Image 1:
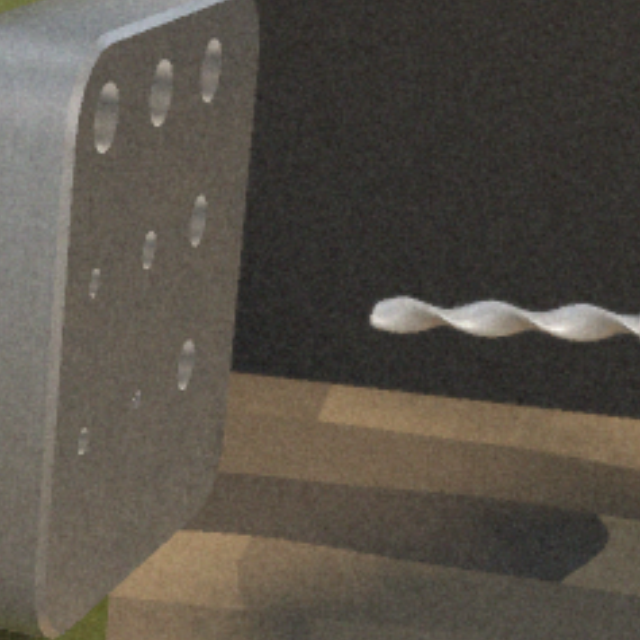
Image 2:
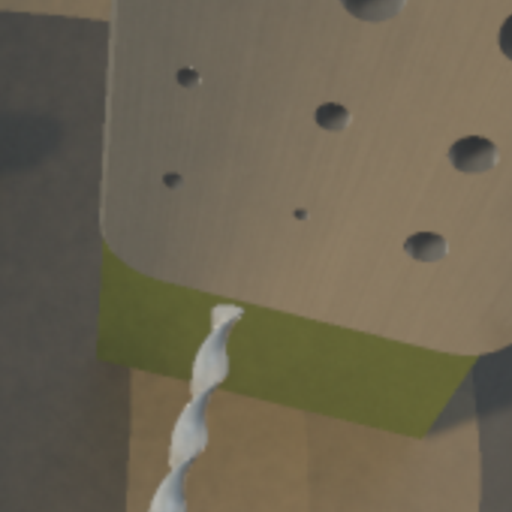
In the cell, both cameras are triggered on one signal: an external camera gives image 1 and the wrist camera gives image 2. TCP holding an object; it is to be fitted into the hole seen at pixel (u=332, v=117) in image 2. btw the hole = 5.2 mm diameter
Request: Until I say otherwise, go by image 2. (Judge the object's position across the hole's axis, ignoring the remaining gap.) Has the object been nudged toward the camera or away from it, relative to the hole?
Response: Away from it
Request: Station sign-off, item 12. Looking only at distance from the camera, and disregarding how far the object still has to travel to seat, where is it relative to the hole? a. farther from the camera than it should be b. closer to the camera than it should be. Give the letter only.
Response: a
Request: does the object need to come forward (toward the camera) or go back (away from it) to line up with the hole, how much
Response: forward, 1.3 mm
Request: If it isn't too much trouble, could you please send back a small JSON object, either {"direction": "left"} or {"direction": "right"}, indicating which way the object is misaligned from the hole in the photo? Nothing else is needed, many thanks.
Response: {"direction": "left"}
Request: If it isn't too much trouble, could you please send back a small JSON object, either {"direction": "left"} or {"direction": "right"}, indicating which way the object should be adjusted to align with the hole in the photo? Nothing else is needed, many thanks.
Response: {"direction": "right"}
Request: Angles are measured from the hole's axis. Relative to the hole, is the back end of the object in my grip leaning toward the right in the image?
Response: No
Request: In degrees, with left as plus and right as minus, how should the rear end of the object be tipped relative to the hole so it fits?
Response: -3.2°
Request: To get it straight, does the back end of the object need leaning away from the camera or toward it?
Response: Away from the camera
